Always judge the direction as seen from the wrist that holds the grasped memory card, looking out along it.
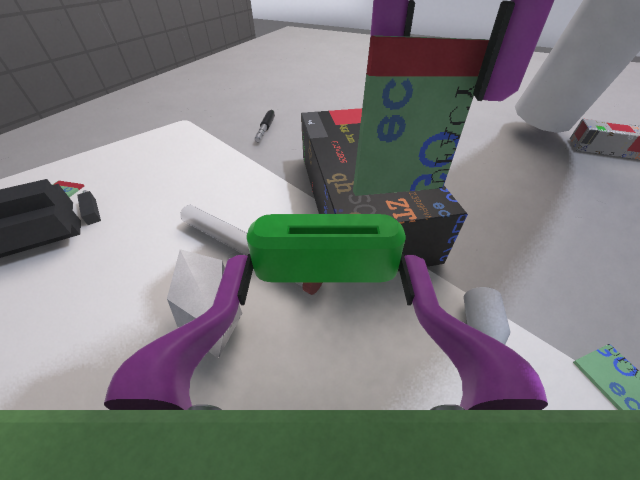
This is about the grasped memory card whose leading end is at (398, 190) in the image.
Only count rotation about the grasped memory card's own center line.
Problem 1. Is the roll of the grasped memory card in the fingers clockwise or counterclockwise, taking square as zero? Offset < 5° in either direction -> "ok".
Counterclockwise
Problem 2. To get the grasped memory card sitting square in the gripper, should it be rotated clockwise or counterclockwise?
Clockwise
